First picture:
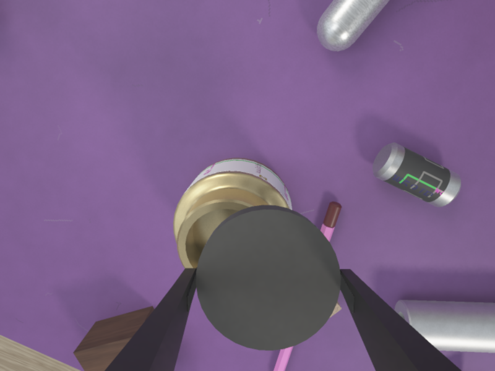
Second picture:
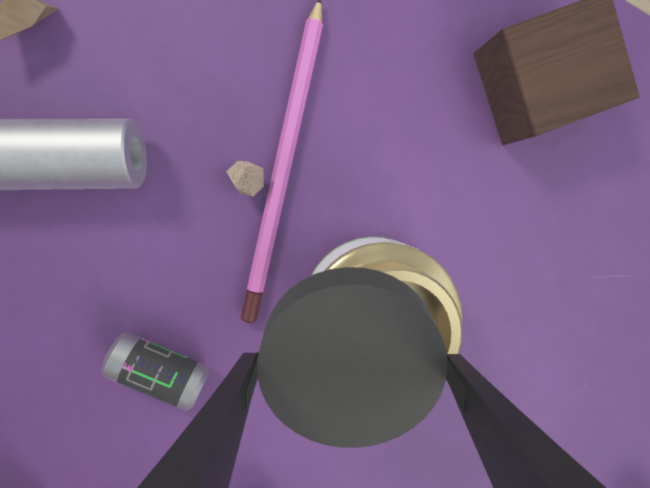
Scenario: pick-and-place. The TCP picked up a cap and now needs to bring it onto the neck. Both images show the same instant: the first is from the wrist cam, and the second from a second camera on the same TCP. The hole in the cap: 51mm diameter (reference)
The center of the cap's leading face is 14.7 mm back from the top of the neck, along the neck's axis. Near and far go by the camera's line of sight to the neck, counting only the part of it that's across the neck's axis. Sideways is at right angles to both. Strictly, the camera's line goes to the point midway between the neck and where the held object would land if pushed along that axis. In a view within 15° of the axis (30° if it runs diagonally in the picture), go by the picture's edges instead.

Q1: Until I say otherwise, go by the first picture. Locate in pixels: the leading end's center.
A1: (266, 269)

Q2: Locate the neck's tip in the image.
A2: (228, 249)

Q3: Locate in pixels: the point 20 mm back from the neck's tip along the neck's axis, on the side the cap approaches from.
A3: (221, 272)

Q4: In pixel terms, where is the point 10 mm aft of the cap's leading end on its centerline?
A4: (267, 278)

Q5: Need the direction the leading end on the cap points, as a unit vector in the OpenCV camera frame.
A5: [0.01, -0.08, 1.00]

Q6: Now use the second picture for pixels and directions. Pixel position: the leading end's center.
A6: (349, 347)

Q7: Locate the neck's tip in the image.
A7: (395, 336)

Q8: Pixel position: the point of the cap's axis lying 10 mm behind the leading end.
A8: (351, 365)

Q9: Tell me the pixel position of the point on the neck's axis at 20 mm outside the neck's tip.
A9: (410, 355)

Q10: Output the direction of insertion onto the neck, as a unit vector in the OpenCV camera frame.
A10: [-0.07, -0.09, 0.99]

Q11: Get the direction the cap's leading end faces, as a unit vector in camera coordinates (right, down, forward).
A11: [0.00, -0.32, 0.95]

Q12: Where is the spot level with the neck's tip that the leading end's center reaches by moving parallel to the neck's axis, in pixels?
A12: (344, 334)

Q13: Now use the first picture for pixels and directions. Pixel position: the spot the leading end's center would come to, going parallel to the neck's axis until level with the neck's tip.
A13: (267, 252)

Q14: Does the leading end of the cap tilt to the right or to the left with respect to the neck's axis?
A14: left

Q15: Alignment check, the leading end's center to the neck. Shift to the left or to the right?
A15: left

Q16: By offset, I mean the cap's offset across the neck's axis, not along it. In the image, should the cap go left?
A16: Yes

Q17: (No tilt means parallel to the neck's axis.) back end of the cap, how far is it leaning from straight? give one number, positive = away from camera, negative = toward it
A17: -13.8°
